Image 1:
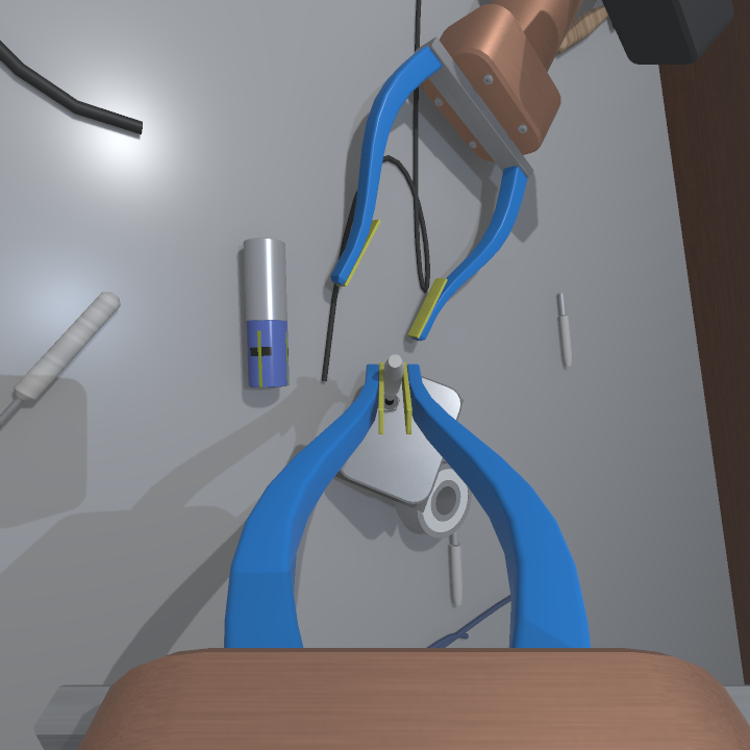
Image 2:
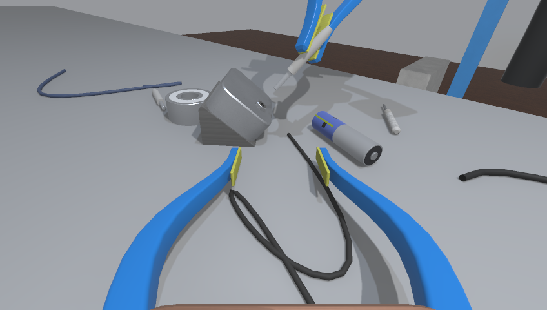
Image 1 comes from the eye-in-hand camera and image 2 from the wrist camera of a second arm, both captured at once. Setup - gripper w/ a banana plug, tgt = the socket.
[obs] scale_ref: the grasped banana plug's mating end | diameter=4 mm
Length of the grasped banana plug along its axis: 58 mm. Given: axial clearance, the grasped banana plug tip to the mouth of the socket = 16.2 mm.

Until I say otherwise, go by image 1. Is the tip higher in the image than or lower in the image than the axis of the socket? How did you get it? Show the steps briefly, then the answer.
Tip at (390, 396), socket at (389, 400)
Gap along the axis ≈ 16.2 mm
Pushed straight in, it lands at (389, 403)
Its miss has a component of 2.6 px down in the image
Scale that way ≈ 1.98 px/mm
Offset = 2.6 / 1.98 = 1.3 mm
=> Lower

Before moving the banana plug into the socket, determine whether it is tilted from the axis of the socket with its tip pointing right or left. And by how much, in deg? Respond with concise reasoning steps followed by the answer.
Tip at (390, 396)
50 mm back along its center line: (394, 367)
If it were straight, that would be at (392, 367)
The difference has a component of 2.1 px right
At about 2.82 px/mm, that's 2.1 / 2.82 = 0.7 mm
Its rear end leans asin(0.7 / 50) = 1° that way, so its tip points left
=> Left, 1°
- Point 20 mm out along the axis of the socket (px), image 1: (389, 392)
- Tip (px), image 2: (275, 89)
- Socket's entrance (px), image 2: (262, 104)
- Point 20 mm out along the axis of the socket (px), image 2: (279, 86)
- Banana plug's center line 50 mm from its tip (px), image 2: (322, 37)
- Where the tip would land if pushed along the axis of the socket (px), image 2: (261, 103)
